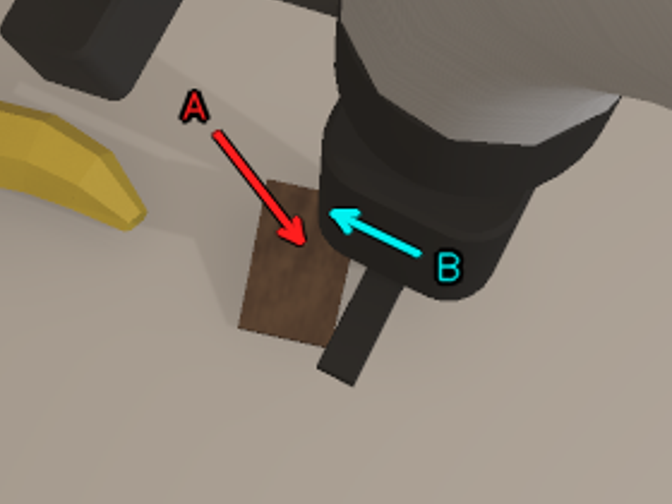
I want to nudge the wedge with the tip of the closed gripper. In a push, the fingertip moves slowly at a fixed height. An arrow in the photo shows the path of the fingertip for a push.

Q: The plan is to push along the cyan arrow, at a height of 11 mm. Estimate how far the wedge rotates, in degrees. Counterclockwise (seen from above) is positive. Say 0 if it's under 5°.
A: 29
